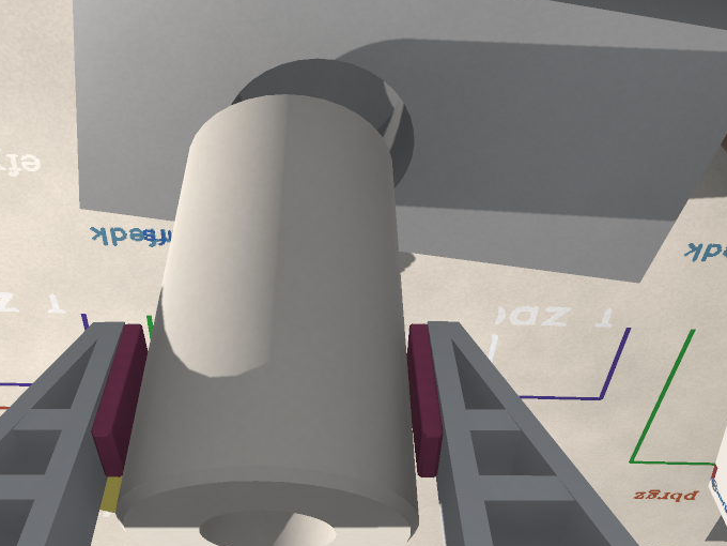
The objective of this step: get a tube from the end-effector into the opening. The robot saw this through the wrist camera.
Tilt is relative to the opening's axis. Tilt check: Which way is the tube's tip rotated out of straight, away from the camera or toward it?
The tip is rotated 11° toward the camera.
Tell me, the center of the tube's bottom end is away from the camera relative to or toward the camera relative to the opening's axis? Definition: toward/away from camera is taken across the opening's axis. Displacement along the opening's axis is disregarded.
Toward
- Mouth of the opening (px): [318, 145]
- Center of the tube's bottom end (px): [290, 171]
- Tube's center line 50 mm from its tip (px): [271, 480]
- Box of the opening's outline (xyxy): [222, 58, 413, 219]
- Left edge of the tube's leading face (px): [188, 167]
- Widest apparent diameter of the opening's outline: 191 px
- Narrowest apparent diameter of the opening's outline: 160 px
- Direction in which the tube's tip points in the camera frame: [0.01, -0.72, 0.70]
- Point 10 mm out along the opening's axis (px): [317, 177]
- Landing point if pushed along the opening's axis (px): [293, 134]
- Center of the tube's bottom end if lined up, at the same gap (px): [317, 183]
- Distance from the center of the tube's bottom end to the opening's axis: 5.1 mm
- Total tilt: 11°
